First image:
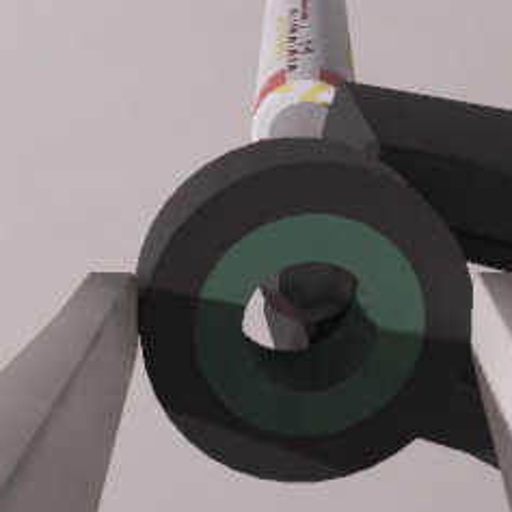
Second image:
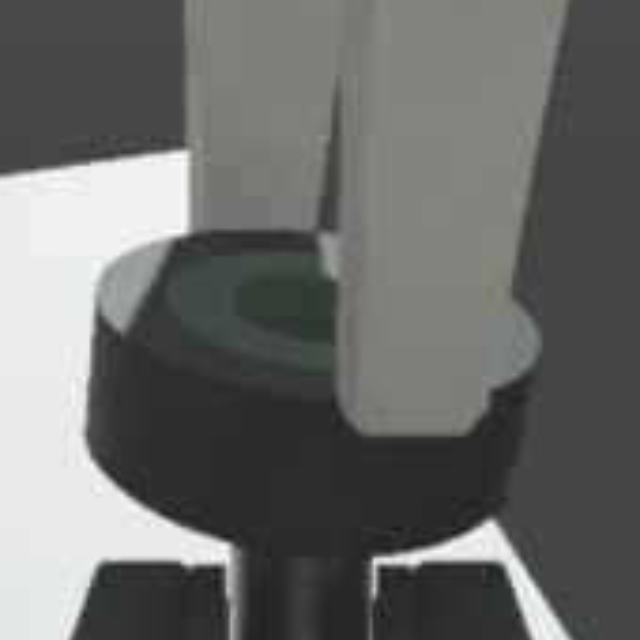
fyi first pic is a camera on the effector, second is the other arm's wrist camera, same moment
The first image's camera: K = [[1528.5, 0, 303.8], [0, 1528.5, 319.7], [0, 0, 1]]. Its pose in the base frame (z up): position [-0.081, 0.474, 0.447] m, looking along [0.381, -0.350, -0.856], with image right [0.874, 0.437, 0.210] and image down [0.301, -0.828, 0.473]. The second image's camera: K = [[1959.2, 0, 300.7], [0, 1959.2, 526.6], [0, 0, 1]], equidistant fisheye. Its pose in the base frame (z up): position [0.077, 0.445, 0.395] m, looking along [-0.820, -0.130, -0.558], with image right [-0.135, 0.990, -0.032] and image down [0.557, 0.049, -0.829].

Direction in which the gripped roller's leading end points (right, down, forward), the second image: [-0.12, 0.88, 0.47]
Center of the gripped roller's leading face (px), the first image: [291, 289]
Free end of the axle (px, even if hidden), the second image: [301, 501]
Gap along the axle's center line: 0.0025 m
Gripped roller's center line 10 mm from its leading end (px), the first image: [309, 325]
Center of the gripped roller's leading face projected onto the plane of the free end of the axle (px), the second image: [298, 493]
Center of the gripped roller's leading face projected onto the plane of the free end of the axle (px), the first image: [291, 279]
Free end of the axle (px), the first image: [308, 282]
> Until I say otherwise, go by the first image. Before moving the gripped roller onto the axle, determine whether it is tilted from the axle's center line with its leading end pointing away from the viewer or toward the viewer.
Away
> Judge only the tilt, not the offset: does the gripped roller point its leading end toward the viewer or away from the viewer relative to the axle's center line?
Away
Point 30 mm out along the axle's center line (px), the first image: [309, 432]
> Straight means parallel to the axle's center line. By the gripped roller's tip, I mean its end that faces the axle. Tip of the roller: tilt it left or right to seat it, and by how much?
Right by 9°
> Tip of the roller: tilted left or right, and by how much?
Left by 9°
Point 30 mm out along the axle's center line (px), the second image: [301, 40]
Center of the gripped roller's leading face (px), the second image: [298, 458]
